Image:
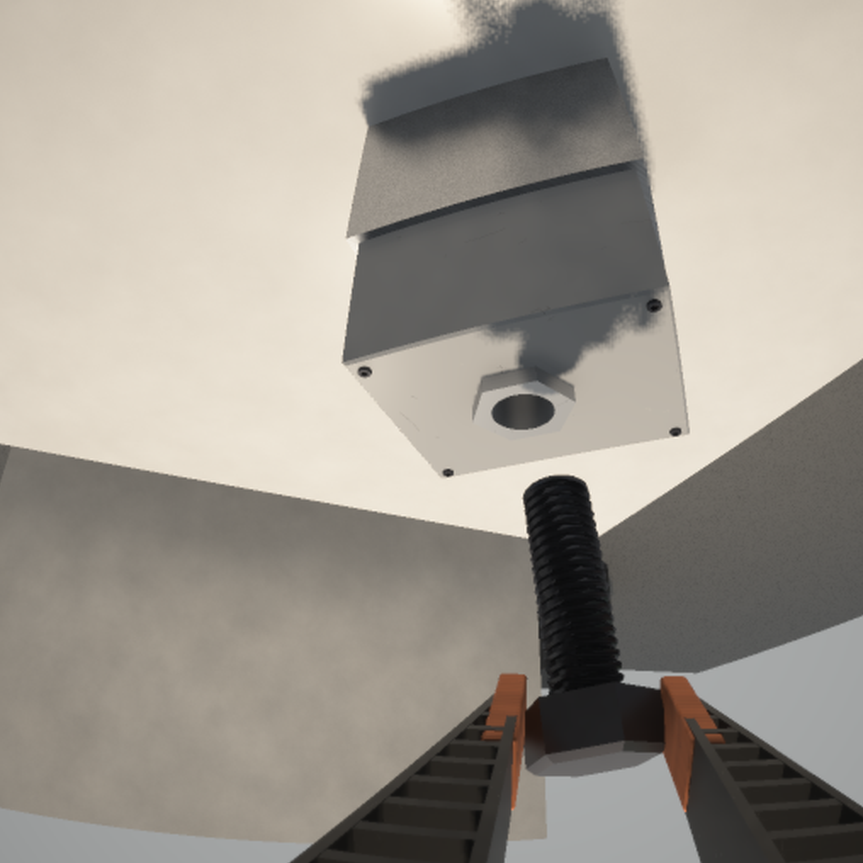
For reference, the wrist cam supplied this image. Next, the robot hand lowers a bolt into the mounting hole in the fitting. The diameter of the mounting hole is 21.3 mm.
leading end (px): [555, 492]
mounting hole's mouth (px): [523, 412]
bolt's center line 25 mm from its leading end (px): [568, 569]
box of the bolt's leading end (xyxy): [524, 474, 585, 509]
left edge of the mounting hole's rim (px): [491, 414]
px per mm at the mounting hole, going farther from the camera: 1.7
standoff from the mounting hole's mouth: 3.7 cm
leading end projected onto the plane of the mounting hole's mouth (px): [547, 390]
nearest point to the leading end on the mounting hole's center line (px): [528, 511]
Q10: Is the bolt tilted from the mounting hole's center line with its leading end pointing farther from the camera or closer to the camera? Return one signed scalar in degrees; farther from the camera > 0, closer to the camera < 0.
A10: 6
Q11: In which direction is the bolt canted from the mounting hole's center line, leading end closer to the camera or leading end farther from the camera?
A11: farther
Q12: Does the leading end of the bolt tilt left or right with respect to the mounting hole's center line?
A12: left
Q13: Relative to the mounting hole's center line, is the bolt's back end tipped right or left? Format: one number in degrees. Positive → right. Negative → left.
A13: 4
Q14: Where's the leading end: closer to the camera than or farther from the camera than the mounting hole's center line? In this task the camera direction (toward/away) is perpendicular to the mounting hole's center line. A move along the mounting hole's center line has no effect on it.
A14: closer
